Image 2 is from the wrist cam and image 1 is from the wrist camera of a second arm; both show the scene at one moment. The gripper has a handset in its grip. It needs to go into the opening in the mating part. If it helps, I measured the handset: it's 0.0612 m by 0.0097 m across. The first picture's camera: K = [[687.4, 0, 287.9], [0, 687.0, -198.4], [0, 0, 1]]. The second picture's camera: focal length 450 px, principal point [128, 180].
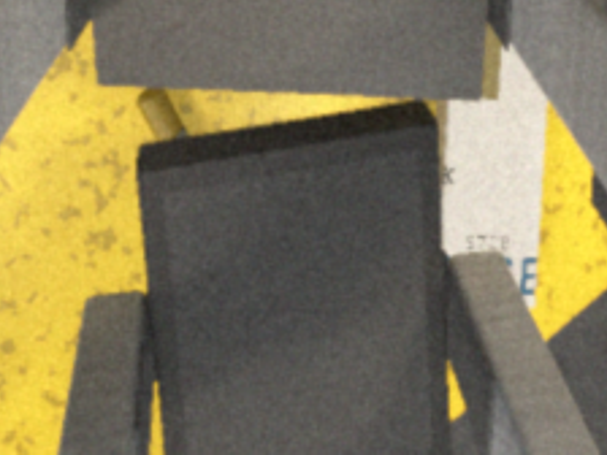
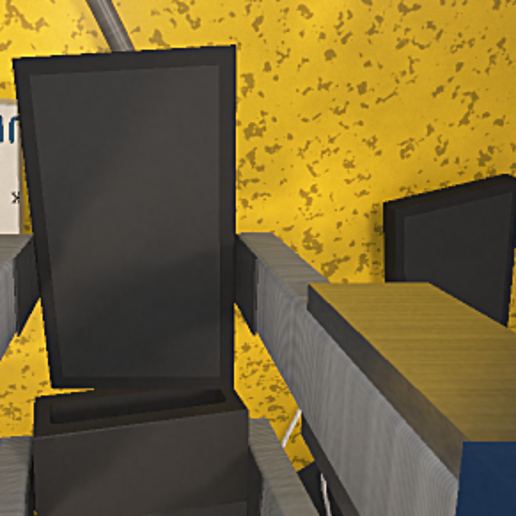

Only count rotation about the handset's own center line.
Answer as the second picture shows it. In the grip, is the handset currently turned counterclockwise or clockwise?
Clockwise
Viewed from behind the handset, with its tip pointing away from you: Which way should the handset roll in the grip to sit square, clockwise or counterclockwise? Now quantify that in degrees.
Counterclockwise, 3°
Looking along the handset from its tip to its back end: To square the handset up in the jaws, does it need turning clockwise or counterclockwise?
Clockwise
